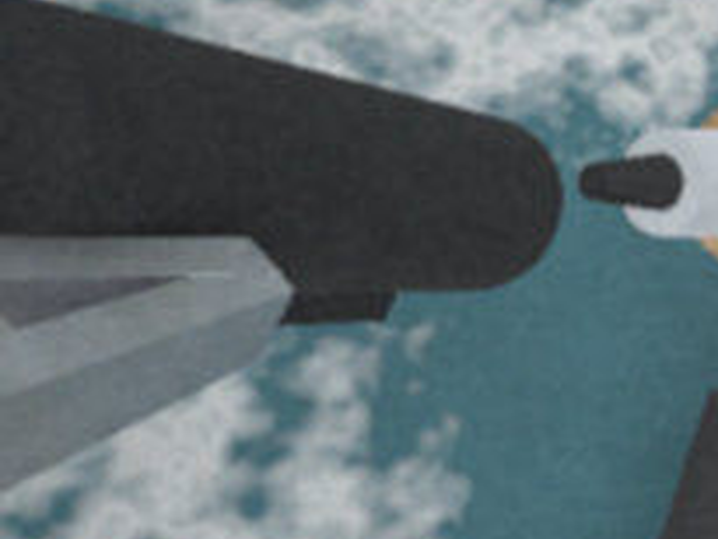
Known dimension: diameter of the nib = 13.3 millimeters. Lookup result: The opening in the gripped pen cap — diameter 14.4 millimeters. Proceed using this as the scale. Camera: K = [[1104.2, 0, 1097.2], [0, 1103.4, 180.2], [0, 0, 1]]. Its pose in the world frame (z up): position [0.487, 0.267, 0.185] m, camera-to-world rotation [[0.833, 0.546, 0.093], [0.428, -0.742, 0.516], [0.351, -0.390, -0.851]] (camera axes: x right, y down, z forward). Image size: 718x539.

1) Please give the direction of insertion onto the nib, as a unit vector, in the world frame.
[0.39, 0.63, -0.68]
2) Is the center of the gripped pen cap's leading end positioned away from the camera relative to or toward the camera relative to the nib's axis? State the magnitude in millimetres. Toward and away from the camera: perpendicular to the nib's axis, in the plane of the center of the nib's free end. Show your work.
Leading end at [479, 202], nib at [591, 181]
Gap along the axis ≈ 11.6 mm
Pushed straight on, it lands at [576, 201]
Its miss has a component of 14.9 px away from the camera
Scale that way ≈ 7.44 px/mm
Offset = 14.9 / 7.44 = 2.0 mm
Answer: away, 2.0 mm
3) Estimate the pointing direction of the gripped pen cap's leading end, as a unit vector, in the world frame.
[0.18, 0.46, -0.87]
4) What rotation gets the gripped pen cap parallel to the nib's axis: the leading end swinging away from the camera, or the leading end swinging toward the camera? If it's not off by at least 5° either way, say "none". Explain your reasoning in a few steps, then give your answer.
If it were straight, the gripped pen cap would be seen about 50° from end-on
It's seen about 32° from end-on
Its back end leans 50 - 32 = 18° toward the camera, so its leading end points away from the camera
Answer: toward
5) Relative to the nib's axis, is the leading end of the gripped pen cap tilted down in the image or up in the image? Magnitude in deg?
down, 5°
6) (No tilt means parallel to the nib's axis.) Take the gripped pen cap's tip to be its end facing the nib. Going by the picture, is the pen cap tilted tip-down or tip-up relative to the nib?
tip-down
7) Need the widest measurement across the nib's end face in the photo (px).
38 px
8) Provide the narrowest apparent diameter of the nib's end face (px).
30 px
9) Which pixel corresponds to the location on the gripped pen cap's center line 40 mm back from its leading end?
[67, 152]
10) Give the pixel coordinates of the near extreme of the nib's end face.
[606, 181]
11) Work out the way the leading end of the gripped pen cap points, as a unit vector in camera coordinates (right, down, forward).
[0.04, 0.09, 0.99]
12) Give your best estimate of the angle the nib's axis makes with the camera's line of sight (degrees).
45°
